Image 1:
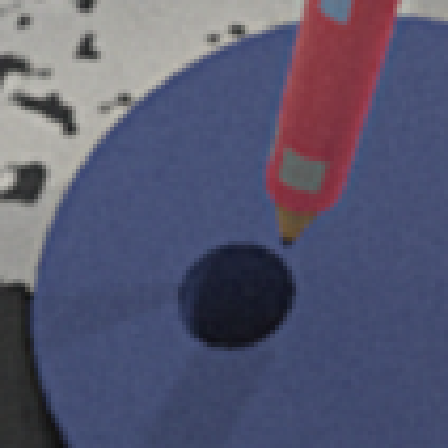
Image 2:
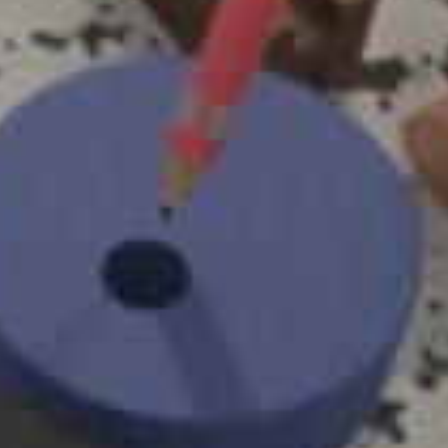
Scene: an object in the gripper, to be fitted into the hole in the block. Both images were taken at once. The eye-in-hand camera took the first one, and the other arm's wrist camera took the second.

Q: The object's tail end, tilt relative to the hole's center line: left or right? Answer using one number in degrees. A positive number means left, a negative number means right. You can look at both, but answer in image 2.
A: -9
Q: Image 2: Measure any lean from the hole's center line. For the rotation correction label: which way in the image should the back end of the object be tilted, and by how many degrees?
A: Left, 9°
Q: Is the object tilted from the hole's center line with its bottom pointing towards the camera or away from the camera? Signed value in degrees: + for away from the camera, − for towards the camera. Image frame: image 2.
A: -15
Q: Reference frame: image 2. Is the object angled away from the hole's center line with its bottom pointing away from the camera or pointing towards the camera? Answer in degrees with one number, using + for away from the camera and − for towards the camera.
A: -15
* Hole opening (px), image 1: (235, 295)
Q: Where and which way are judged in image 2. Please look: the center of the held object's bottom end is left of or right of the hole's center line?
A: Right
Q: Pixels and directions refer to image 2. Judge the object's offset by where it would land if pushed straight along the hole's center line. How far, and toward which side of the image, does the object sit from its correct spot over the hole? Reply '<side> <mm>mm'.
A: right 1.2mm
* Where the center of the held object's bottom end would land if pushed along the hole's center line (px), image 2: (160, 238)
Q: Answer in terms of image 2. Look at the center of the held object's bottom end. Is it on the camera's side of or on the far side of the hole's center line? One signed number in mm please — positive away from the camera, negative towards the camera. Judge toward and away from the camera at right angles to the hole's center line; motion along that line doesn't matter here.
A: 7.4
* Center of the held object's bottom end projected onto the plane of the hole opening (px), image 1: (293, 263)
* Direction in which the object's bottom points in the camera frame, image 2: [-0.14, 0.71, 0.69]
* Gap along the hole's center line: 4.9 mm
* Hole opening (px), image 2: (145, 274)
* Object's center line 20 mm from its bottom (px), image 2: (204, 118)
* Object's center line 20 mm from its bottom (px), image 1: (311, 154)
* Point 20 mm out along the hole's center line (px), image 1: (197, 218)
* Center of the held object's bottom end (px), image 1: (286, 245)
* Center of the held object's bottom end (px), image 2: (163, 219)
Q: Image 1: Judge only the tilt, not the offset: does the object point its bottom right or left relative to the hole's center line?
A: Left
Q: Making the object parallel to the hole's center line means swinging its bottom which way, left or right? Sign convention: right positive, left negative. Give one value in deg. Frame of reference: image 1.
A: 16
